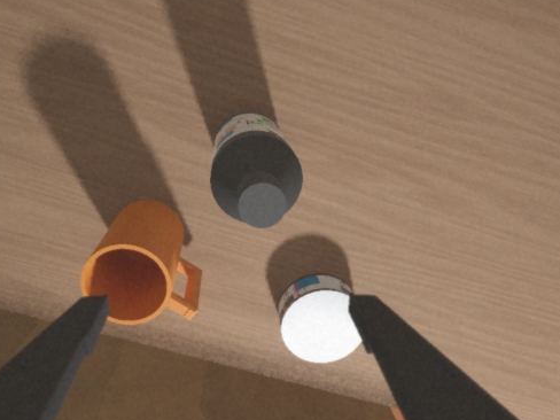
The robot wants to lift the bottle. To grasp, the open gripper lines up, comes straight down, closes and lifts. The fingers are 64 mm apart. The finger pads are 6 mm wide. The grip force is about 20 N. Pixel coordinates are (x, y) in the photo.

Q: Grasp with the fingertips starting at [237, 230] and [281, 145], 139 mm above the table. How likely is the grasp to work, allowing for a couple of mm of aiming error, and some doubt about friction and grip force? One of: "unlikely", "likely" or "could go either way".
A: likely
